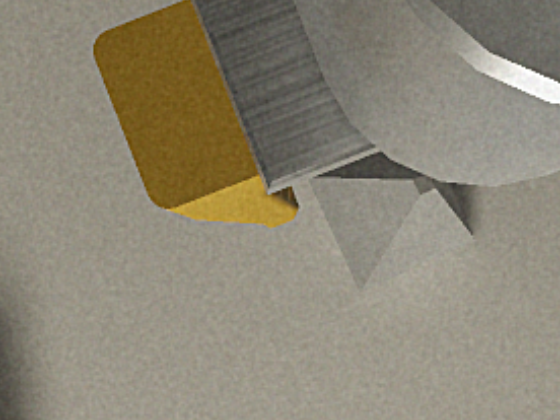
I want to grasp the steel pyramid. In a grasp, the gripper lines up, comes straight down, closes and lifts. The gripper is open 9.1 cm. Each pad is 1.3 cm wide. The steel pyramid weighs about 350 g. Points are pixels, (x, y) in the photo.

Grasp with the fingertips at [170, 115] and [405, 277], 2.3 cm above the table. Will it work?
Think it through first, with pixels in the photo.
Way in: clear.
The fingers overlap it by 1.7 cm from their tips.
They only catch its edge, so the first finger pushes it aside.
Answer: No
